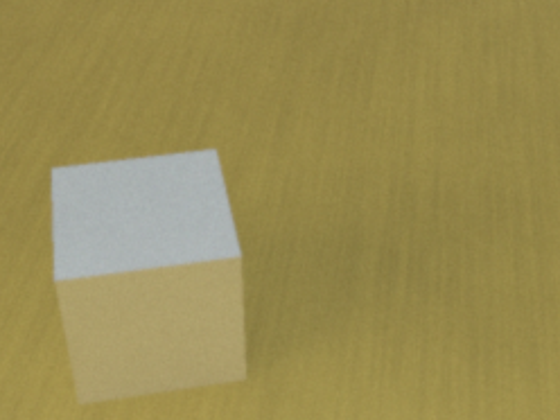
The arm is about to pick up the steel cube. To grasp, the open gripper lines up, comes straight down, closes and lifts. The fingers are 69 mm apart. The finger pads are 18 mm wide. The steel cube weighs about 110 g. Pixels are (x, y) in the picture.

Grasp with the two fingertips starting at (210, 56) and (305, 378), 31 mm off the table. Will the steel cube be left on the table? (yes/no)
yes
